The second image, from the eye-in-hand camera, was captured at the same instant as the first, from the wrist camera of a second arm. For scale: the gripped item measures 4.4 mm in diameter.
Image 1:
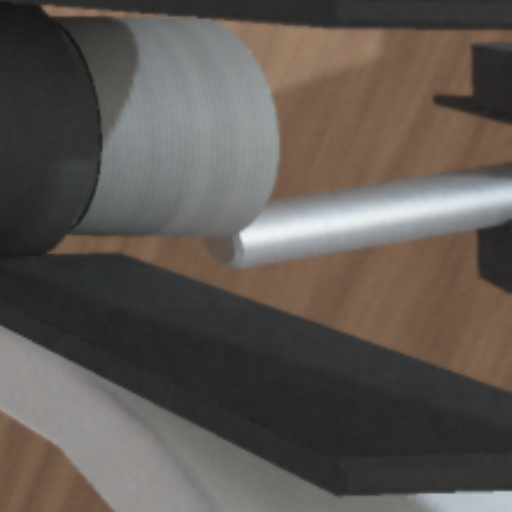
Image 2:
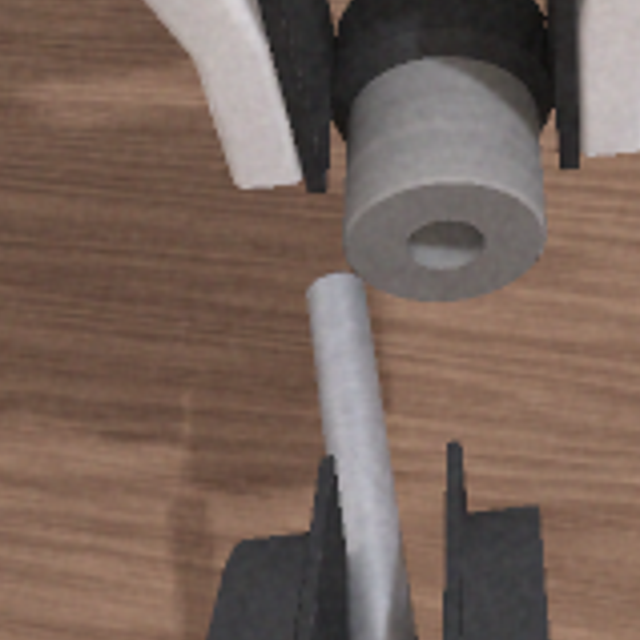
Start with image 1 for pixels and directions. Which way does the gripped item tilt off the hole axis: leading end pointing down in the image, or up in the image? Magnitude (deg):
down, 9 deg
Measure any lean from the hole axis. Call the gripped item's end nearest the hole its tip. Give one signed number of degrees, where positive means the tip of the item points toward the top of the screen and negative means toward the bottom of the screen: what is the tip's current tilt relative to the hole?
-9
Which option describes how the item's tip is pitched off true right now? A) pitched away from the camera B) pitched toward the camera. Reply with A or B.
B
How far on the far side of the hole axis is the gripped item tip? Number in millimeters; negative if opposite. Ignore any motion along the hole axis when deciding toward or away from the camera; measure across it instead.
3.1
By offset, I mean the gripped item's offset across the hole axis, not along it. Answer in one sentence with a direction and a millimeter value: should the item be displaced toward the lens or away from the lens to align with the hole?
It should be displaced 3.1 mm toward the lens.
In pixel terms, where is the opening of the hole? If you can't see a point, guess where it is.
[209, 126]
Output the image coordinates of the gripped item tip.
[217, 240]
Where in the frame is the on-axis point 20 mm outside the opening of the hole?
[474, 130]
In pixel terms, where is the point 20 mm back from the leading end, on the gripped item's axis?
[461, 199]
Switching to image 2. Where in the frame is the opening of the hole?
[445, 244]
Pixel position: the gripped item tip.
[334, 285]
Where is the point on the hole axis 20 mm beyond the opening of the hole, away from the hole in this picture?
[450, 492]
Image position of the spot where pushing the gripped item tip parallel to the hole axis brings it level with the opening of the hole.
[335, 269]
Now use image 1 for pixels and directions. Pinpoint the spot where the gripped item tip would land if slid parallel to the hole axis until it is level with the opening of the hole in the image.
[198, 239]
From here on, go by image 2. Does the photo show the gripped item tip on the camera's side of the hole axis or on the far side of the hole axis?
far side
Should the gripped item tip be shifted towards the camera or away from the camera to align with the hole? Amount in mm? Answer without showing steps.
towards, 2.6 mm
